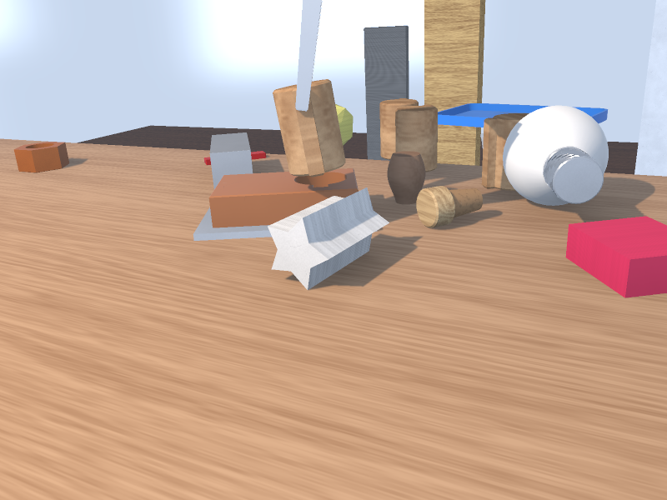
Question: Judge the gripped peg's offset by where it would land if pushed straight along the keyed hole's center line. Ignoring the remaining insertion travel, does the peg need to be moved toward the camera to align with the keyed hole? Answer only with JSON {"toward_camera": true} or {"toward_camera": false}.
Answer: {"toward_camera": false}
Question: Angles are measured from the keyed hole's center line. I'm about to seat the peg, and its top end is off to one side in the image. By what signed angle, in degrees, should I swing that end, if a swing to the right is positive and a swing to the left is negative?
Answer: 8°
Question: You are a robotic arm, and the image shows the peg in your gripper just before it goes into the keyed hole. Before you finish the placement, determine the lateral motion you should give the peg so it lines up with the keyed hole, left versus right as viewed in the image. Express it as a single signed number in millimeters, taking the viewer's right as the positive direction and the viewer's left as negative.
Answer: +1 mm
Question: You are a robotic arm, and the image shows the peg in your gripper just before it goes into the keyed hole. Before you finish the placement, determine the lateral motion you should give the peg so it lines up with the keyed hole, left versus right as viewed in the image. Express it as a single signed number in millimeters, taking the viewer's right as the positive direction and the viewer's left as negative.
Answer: +1 mm
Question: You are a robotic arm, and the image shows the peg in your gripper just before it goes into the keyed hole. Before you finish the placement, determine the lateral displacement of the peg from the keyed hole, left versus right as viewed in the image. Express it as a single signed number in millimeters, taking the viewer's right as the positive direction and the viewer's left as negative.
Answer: -1 mm
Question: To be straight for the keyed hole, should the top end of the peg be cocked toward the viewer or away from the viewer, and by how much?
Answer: Toward the viewer, 2°
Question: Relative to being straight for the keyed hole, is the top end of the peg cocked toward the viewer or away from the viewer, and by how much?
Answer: Away from the viewer, 2°
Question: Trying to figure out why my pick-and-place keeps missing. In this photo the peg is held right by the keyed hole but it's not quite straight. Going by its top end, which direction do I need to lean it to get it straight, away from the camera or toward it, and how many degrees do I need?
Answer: Toward the camera, 2°
